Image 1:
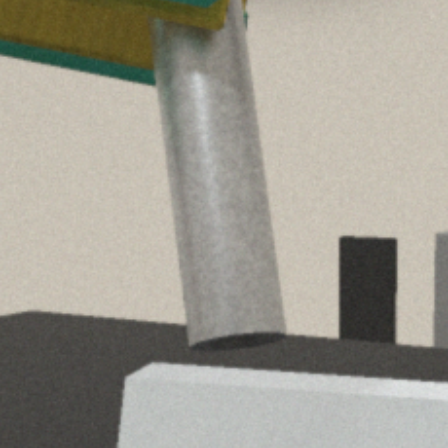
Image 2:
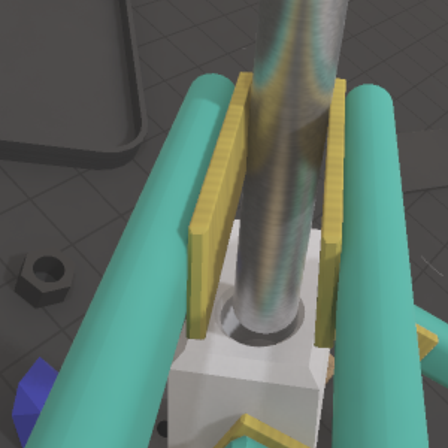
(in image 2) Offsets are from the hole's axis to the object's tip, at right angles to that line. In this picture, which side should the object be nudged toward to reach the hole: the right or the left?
It should be nudged toward the left.
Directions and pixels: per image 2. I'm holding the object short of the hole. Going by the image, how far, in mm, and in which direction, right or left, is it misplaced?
0.9 mm, right
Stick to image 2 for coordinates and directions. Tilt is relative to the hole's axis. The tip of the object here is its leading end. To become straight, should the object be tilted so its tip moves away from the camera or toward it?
It should be tilted so its tip moves toward the camera.
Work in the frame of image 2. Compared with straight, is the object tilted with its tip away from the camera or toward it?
It's tilted with its tip away from the camera.
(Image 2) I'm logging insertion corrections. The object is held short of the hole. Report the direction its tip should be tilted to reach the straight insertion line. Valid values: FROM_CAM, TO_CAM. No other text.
TO_CAM
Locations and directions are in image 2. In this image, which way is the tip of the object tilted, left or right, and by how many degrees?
Left, 2 degrees
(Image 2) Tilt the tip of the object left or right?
Right
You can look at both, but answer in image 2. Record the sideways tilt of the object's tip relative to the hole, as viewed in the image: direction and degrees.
Left, 2°
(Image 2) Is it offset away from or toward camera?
Toward
